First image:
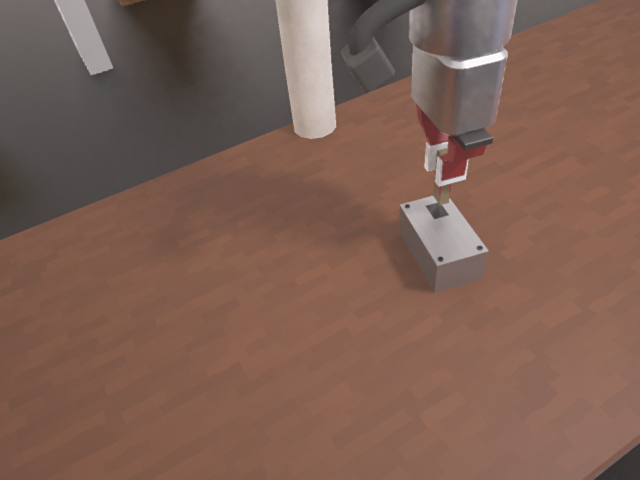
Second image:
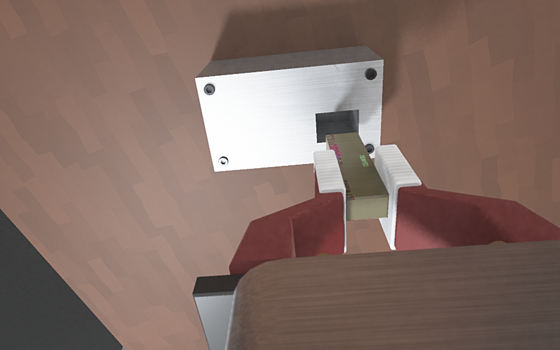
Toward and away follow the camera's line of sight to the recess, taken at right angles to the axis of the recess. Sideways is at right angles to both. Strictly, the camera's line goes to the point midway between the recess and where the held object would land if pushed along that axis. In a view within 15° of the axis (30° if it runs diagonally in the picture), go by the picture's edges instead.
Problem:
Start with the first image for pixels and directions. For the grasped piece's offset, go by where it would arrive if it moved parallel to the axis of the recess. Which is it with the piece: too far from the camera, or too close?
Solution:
Too far from the camera, 2 mm.

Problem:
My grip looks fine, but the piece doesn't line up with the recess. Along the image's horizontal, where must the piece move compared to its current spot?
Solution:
To the left of it.

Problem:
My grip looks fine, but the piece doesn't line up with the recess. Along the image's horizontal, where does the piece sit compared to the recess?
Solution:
To the right of it.
